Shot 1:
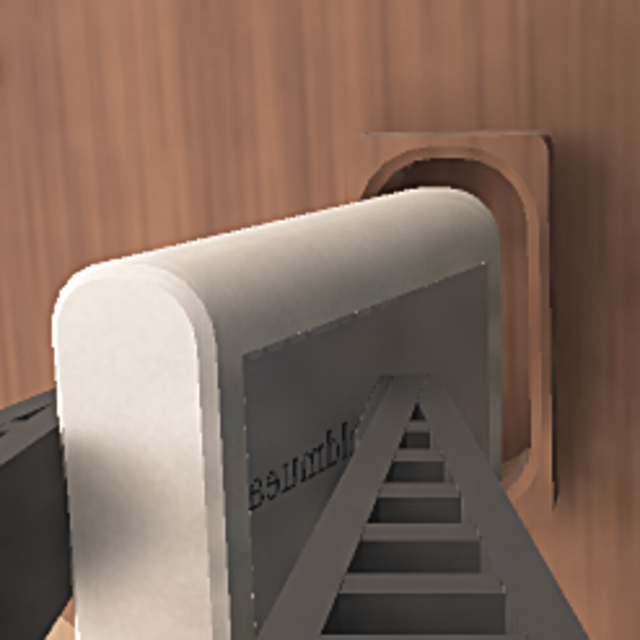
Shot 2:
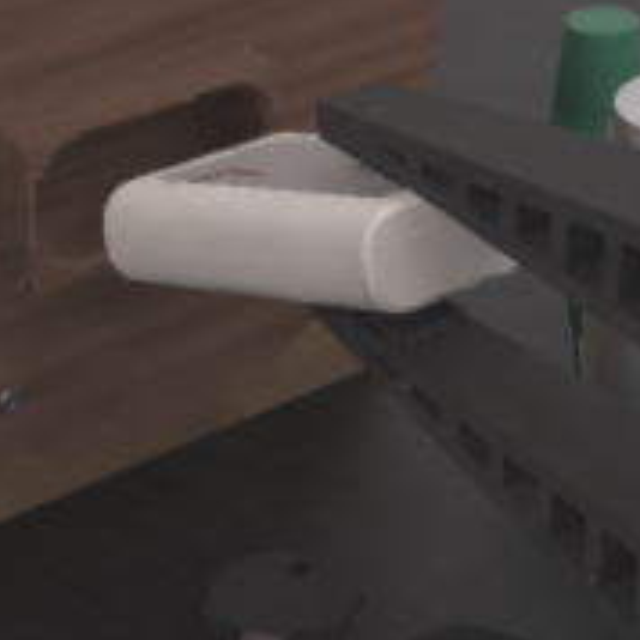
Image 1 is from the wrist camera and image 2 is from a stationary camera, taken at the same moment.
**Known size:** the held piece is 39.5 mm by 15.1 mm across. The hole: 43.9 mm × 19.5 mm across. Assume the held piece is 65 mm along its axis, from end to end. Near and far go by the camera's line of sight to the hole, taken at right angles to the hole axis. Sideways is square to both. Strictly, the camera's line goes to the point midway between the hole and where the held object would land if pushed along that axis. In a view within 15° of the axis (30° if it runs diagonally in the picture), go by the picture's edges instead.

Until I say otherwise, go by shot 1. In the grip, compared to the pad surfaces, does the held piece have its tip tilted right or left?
Right

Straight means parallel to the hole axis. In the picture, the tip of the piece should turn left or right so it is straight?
left

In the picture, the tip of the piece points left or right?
right

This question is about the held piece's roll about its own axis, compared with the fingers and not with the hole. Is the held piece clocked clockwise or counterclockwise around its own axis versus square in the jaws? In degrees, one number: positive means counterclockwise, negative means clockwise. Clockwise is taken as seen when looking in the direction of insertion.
0

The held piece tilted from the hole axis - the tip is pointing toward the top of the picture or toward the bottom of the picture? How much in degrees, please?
1° up

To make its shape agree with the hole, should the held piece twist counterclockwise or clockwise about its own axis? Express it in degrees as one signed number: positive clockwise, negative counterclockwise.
-1
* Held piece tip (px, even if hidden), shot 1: (444, 356)
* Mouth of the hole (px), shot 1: (450, 337)
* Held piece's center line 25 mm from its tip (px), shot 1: (351, 402)
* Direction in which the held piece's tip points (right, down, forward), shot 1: [0.33, -0.24, 0.91]
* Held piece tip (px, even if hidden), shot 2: (208, 204)
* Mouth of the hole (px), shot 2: (159, 175)
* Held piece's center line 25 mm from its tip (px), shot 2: (306, 214)
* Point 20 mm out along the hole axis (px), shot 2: (239, 214)
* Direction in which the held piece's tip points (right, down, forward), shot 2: [-0.63, 0.03, 0.78]
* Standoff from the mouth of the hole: 12.4 mm
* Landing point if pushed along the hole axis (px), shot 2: (159, 180)
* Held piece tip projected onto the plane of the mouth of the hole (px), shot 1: (457, 337)
